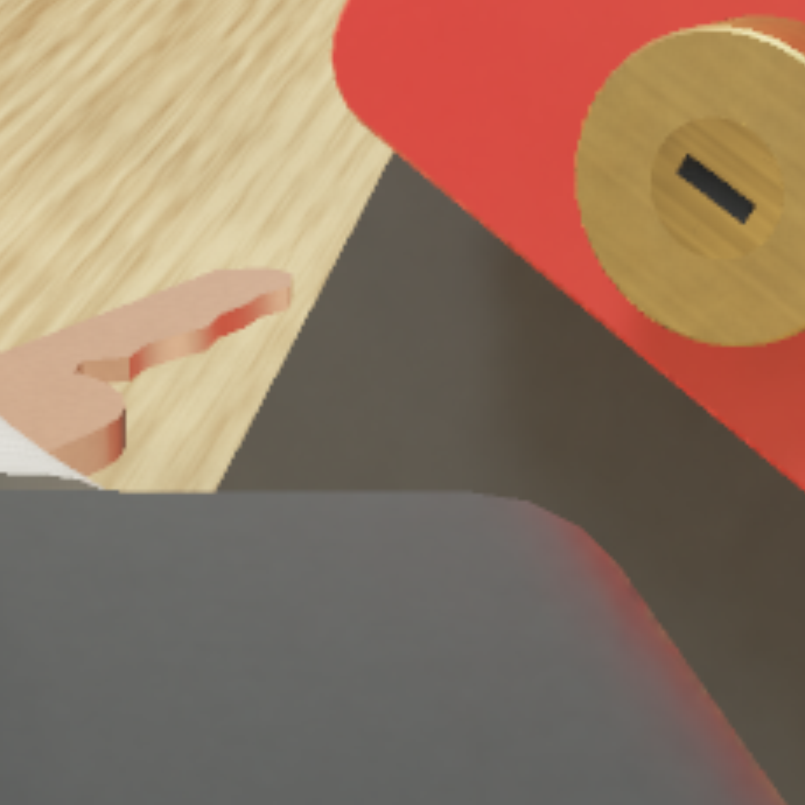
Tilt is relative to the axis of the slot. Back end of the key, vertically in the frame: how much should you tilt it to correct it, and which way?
4°, up
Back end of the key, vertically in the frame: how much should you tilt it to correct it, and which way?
4°, up
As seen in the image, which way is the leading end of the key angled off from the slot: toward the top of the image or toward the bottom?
top
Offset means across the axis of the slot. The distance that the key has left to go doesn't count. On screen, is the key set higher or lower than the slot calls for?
higher
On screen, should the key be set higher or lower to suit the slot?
lower
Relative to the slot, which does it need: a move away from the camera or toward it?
away
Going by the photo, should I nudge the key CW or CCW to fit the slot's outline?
Nudge it 27° CW.
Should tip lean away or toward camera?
toward
